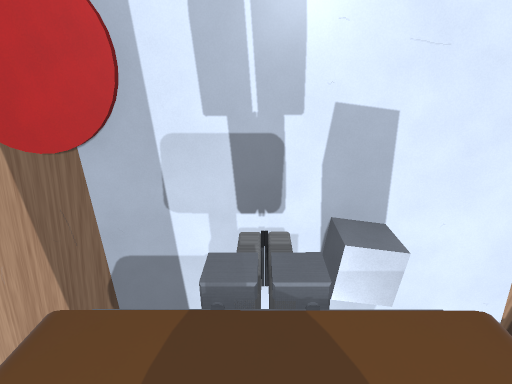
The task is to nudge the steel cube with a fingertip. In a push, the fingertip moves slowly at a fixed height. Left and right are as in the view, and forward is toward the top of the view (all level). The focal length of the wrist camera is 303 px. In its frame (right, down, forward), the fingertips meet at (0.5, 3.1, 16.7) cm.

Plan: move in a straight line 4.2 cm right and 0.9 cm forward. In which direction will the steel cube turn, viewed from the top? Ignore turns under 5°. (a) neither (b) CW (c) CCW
b

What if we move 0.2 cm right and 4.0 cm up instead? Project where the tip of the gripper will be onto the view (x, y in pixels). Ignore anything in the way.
(268, 298)
